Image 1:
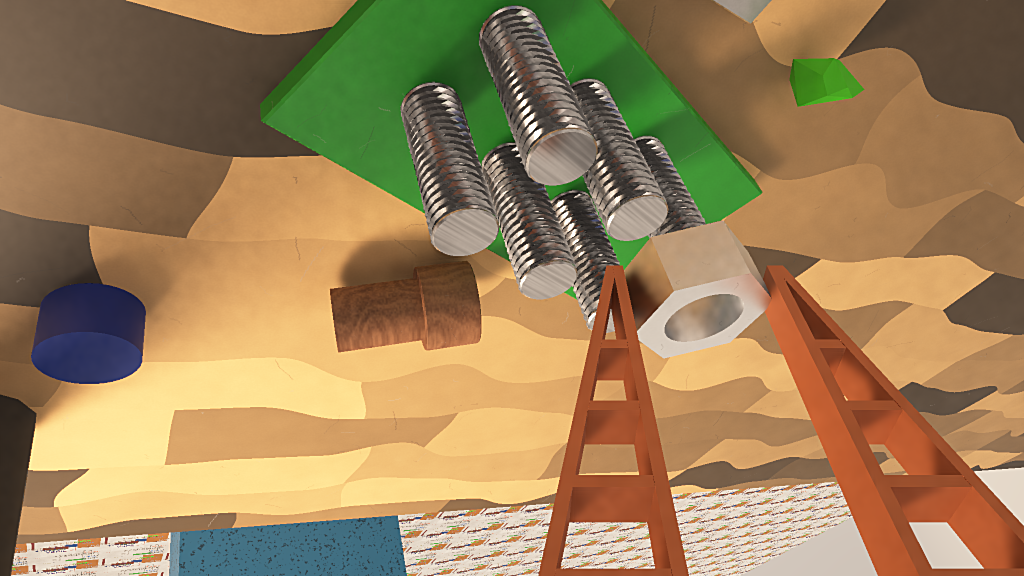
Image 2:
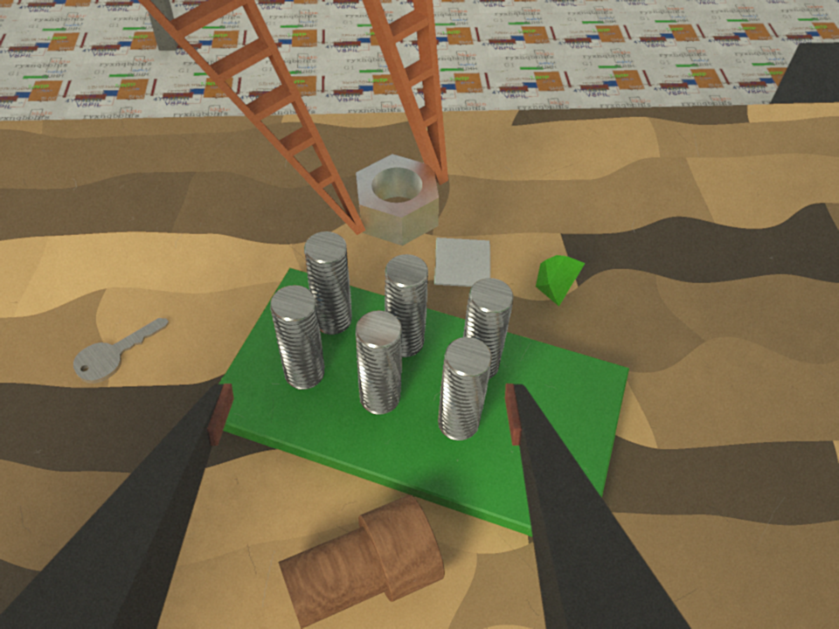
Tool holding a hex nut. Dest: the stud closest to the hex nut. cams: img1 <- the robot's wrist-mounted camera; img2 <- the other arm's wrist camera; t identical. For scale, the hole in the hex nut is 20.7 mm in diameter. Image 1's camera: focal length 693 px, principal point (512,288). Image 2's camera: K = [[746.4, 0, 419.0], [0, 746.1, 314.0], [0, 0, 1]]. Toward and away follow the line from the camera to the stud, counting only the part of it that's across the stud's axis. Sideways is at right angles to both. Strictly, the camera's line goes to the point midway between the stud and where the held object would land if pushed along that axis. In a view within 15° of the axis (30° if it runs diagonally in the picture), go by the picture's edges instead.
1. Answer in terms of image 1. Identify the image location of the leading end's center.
(680,266)
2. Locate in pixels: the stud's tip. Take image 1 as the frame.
(638,220)
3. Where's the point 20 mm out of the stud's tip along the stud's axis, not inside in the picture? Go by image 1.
(662,272)
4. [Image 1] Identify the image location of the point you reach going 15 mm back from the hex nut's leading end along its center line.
(701,312)
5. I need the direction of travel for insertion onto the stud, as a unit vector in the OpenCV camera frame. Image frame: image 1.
[-0.24, -0.78, 0.57]
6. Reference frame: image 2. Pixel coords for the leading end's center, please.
(397,213)
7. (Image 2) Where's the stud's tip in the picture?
(406,269)
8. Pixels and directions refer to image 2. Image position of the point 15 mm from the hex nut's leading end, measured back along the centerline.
(397,188)
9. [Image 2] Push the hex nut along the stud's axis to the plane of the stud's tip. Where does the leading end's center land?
(397,254)
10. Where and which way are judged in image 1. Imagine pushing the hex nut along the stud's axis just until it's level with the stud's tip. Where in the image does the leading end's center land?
(646,197)
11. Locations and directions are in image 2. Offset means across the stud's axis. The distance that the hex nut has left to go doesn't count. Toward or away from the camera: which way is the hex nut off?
Away from the camera
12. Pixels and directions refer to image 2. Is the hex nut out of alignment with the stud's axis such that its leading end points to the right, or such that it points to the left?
right
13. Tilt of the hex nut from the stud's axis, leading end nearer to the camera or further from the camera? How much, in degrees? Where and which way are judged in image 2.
further, 0.9 degrees
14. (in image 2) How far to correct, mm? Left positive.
-4 mm
